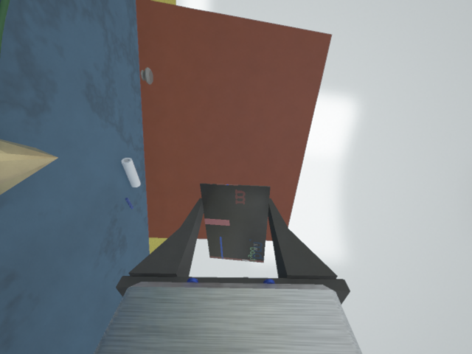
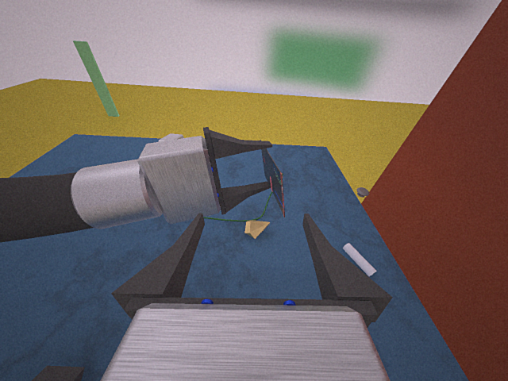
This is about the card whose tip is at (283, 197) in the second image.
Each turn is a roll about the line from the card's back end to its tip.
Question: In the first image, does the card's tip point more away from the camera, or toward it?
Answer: Away
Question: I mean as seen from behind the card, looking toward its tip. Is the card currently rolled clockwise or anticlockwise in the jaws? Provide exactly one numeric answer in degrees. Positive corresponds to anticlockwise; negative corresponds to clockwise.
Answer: -5
